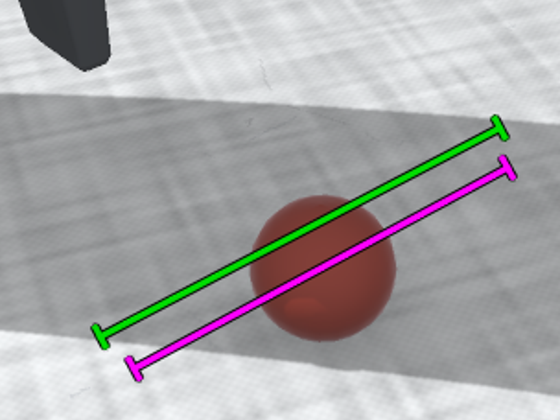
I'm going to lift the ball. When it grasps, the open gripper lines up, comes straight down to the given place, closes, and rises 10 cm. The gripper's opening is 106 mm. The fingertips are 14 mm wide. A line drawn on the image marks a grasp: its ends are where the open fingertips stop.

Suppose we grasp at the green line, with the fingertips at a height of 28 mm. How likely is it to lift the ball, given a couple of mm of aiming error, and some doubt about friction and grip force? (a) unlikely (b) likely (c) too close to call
a
